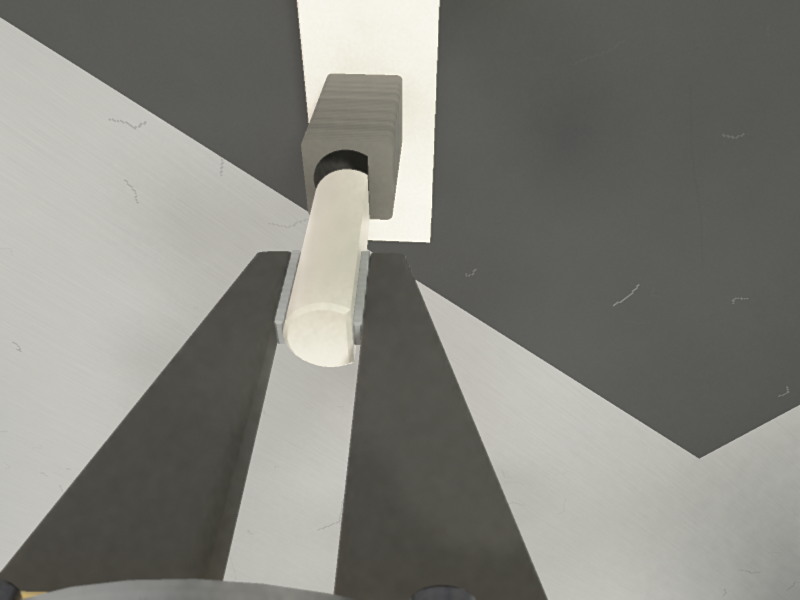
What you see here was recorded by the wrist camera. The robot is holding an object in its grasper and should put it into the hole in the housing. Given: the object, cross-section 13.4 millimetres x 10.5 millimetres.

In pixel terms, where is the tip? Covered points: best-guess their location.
[349, 197]
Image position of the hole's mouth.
[348, 181]
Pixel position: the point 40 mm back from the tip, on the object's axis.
[326, 338]
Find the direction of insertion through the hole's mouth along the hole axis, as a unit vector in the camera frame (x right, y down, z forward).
[0.06, -0.65, 0.76]
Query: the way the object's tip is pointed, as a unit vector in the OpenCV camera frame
[0.03, -0.65, 0.76]
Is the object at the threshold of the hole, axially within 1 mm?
Yes
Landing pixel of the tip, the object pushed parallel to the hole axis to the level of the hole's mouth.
[349, 196]
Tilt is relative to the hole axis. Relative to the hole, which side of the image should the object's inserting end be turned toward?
Right
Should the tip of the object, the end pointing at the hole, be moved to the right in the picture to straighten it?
Yes
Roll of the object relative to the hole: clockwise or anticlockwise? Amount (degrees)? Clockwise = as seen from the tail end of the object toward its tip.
0 degrees
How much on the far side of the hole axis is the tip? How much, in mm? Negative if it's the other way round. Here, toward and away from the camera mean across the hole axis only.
3.4
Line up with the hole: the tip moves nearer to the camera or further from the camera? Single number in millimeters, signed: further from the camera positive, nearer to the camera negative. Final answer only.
-3.4
